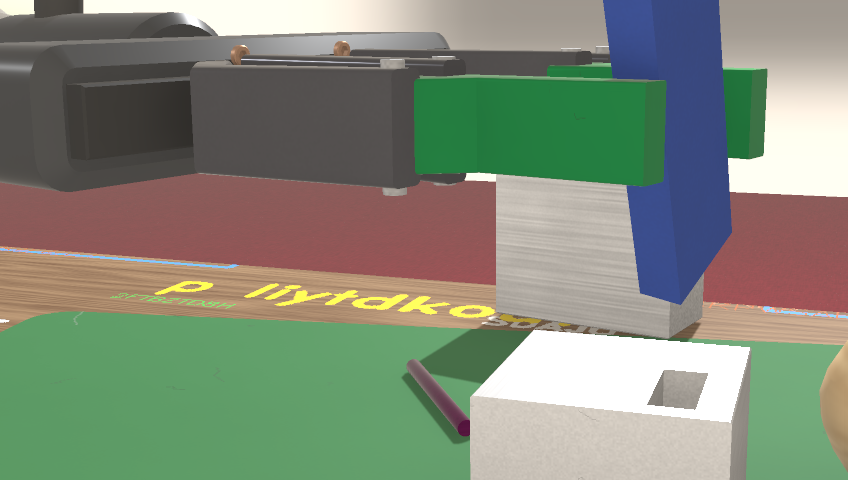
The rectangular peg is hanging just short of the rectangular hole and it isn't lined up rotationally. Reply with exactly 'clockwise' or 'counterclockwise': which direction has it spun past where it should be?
clockwise
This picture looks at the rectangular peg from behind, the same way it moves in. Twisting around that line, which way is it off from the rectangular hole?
Clockwise.
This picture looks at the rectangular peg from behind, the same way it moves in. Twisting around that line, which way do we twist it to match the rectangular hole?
Counterclockwise.
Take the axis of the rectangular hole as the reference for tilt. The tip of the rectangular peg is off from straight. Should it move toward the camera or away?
toward
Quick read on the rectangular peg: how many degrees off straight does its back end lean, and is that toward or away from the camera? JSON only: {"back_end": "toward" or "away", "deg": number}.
{"back_end": "toward", "deg": 29}
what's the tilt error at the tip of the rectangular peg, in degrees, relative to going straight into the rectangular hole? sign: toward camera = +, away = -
-29°
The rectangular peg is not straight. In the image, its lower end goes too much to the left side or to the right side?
right
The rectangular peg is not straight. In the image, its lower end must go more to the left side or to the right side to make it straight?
left
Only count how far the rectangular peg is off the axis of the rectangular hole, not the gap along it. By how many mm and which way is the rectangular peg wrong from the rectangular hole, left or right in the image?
0.8 mm right
